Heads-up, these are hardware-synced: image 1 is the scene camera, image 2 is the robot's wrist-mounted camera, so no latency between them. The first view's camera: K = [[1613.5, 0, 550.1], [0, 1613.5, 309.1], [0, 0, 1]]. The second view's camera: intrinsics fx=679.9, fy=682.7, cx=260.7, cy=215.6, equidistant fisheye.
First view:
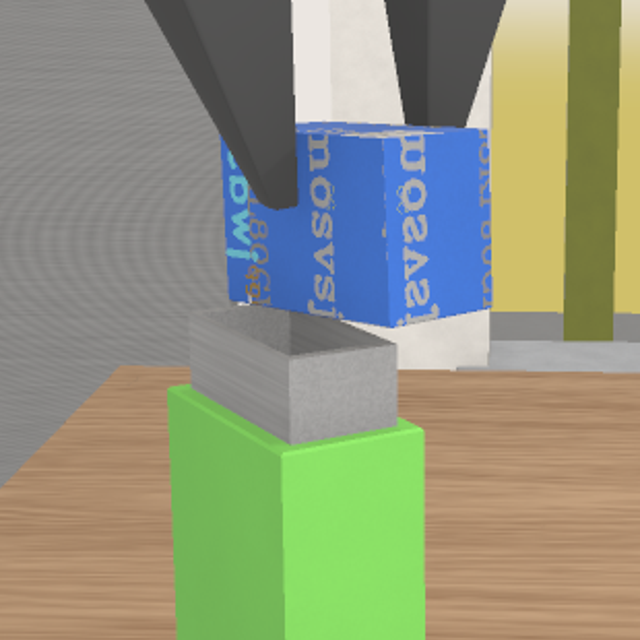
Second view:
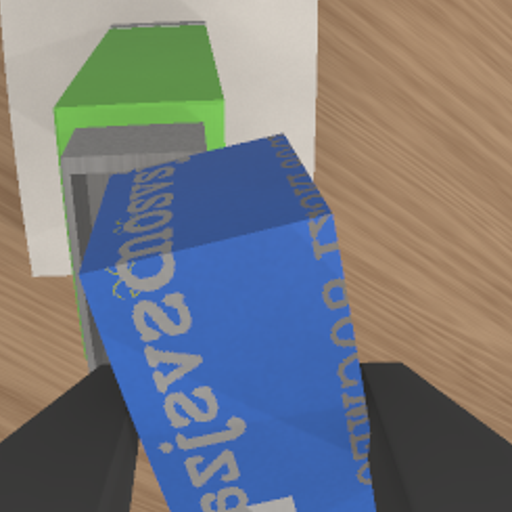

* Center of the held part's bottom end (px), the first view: (357, 304)
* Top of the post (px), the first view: (289, 327)
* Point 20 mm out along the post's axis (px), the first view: (286, 224)
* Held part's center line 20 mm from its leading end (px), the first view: (353, 202)
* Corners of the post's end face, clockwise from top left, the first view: (188, 311), (289, 299), (397, 344), (288, 360)
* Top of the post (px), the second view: (143, 286)
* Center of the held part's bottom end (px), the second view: (233, 297)
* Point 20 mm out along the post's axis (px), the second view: (137, 358)
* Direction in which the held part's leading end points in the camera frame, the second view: [-0.11, -0.35, 0.93]
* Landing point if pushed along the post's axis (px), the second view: (231, 288)
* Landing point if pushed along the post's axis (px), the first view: (358, 319)

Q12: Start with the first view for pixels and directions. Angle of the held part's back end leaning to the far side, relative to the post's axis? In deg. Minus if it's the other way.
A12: 3

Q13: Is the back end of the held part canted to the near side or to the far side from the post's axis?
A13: Far side

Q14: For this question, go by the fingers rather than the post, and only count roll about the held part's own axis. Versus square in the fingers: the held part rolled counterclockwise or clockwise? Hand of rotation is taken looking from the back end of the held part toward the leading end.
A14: Counterclockwise

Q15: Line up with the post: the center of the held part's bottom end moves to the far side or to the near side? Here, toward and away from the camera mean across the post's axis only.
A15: Near side

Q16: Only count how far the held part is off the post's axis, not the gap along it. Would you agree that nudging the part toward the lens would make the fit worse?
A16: No

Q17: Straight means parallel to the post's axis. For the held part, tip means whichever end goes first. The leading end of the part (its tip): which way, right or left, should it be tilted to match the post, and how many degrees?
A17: Left, 2°

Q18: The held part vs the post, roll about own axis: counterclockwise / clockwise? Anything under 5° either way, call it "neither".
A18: Counterclockwise

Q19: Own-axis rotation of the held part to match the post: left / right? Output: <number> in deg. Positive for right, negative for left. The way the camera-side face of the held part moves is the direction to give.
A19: -12

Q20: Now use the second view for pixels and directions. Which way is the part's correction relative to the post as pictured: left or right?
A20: Left

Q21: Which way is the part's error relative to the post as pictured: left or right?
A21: Right
